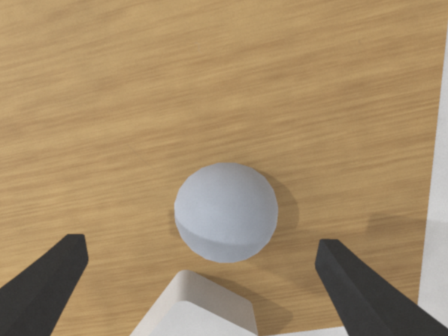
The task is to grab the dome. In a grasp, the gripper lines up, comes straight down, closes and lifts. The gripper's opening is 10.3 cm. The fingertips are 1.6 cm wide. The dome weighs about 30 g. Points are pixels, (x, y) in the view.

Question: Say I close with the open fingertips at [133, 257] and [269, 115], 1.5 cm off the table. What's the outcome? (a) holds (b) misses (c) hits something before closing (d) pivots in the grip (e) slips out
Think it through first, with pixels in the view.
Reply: Way in: clear.
The fingers overlap it by 0.9 cm from their tips.
They meet a corner or a slope.
That's too steep for friction to hold.
Answer: e
